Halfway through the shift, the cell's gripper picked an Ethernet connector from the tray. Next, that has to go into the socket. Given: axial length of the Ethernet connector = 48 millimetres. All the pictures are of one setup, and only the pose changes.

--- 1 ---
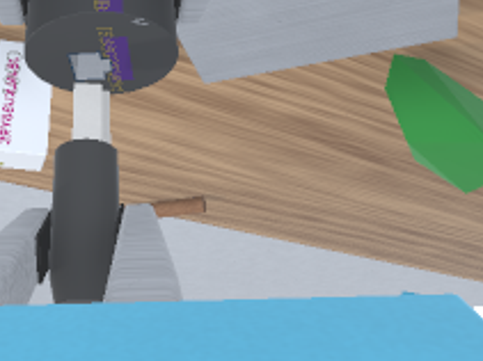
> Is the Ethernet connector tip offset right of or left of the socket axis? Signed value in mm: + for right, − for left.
0.0
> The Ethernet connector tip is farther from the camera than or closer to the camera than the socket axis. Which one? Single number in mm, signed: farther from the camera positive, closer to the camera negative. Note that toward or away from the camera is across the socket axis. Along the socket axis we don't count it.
0.2
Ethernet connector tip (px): [87, 94]

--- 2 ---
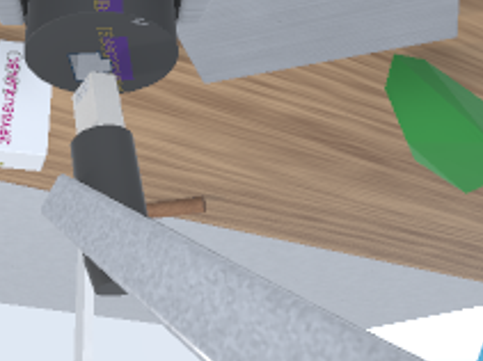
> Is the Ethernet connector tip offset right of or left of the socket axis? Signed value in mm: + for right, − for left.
1.5
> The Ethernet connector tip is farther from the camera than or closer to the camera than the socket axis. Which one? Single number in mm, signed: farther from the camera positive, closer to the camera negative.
0.7
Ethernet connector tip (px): [93, 84]

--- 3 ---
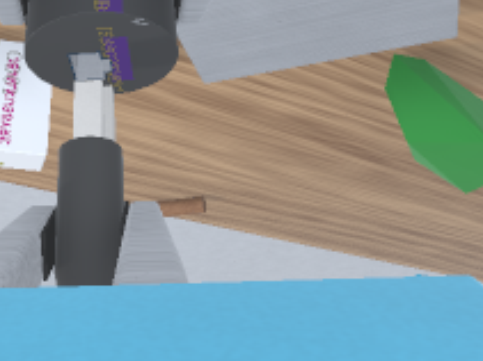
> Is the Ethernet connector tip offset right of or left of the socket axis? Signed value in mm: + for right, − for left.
1.0
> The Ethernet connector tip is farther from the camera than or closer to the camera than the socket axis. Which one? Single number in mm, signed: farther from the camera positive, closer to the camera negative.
-1.2
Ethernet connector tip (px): [91, 91]

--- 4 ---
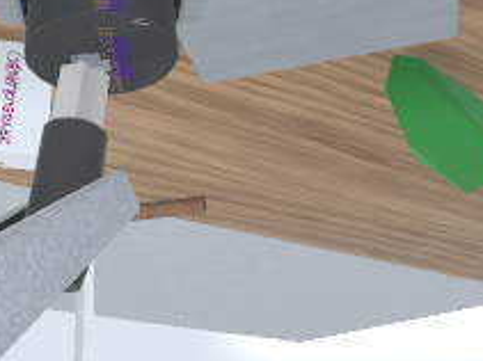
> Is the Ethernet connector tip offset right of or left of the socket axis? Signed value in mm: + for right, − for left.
-0.5
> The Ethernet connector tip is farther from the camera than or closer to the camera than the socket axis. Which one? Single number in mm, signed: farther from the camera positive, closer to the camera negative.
-4.6
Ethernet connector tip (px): [85, 74]

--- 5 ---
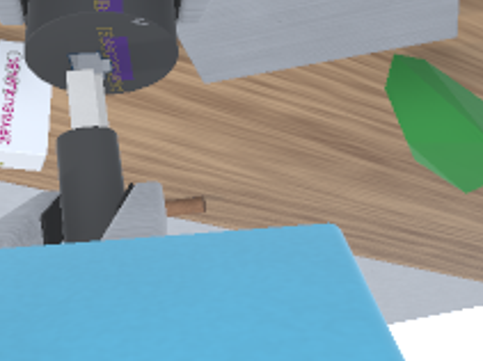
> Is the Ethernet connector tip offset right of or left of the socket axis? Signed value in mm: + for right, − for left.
-1.9
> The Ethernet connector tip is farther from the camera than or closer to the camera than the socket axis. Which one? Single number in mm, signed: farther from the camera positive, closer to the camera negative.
-0.1
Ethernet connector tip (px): [79, 79]
